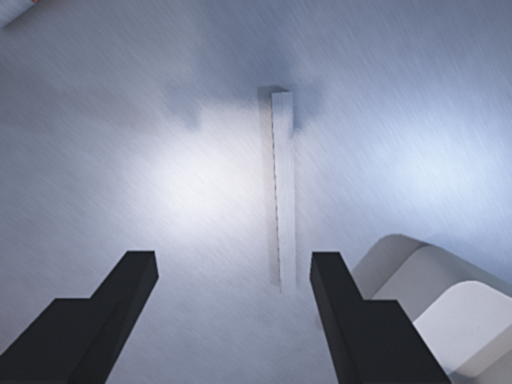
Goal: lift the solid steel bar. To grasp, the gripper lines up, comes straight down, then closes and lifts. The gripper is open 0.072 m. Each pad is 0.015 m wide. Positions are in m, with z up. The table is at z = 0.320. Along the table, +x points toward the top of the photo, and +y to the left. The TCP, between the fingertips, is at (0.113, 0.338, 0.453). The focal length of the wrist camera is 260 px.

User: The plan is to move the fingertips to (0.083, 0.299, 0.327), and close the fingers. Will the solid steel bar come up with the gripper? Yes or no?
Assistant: Yes

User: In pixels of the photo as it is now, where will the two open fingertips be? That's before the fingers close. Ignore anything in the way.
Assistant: (248, 206) and (322, 207)
